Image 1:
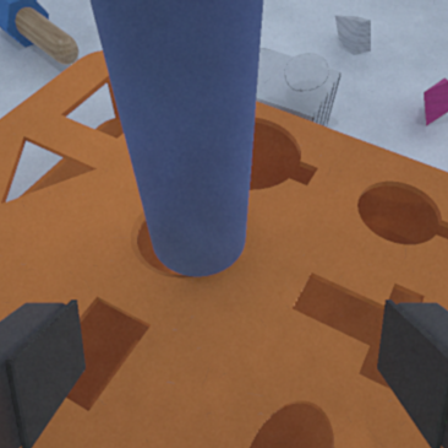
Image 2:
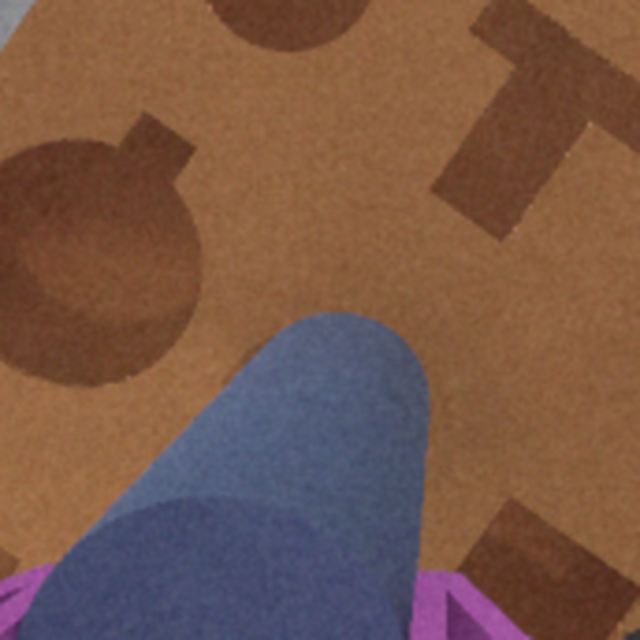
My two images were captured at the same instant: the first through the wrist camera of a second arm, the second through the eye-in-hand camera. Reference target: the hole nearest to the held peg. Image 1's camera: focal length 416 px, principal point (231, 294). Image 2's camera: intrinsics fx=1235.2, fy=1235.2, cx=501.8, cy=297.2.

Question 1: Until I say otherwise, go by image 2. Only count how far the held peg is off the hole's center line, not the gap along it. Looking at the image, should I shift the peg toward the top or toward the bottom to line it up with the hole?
Shift it toward the bottom of the image.
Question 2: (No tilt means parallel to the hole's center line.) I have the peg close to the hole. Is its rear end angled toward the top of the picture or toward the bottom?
Bottom
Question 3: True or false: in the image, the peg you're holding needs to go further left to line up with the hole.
True
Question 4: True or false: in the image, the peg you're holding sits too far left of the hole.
False
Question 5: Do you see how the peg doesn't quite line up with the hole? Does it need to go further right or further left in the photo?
It needs to go further left.
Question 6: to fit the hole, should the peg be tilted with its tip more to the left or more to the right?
right
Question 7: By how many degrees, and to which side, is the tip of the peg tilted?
1.6° to the left
